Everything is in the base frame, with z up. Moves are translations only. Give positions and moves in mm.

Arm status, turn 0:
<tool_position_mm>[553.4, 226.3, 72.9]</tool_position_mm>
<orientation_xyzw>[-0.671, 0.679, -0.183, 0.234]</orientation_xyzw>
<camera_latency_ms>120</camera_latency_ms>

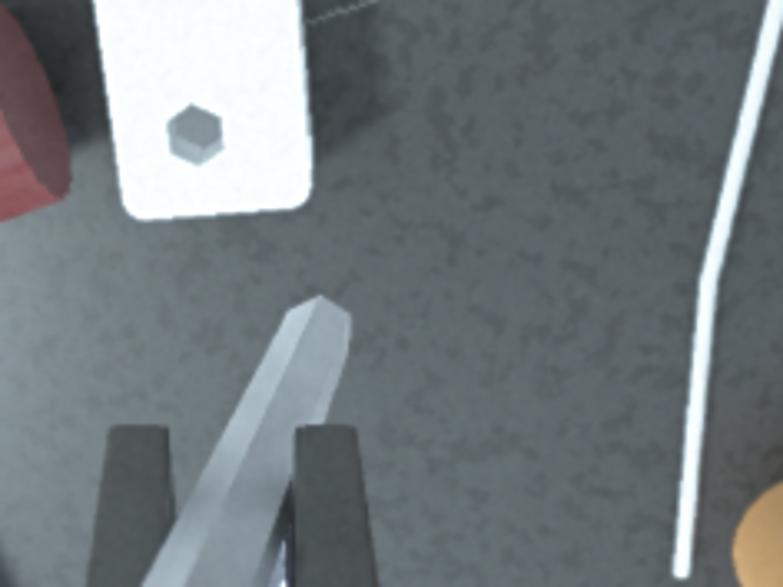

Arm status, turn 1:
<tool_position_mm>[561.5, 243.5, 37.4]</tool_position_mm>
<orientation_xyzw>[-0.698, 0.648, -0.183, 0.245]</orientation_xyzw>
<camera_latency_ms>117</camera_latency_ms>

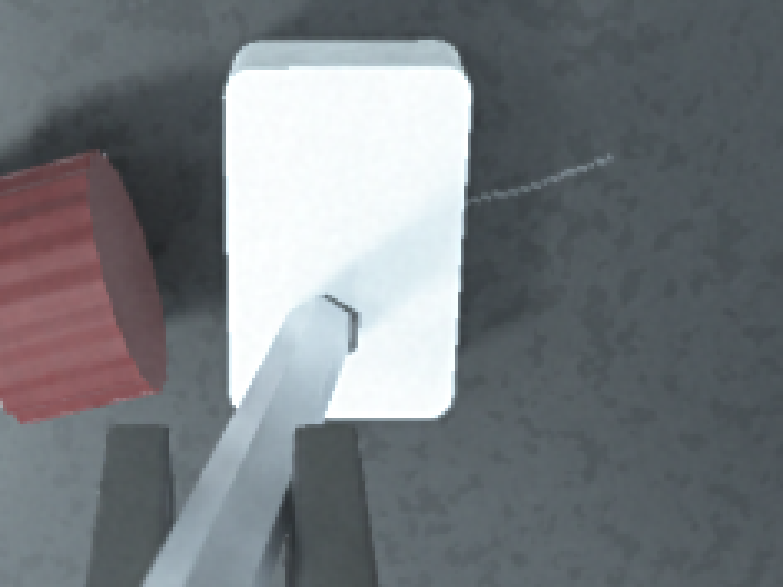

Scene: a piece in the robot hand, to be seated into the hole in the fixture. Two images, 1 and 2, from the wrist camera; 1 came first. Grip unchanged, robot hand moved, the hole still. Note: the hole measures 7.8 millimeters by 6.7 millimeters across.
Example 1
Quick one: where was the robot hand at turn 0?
[553.4, 226.3, 72.9]
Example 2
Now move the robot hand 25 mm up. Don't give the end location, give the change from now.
[0.0, 0.0, 25.0]
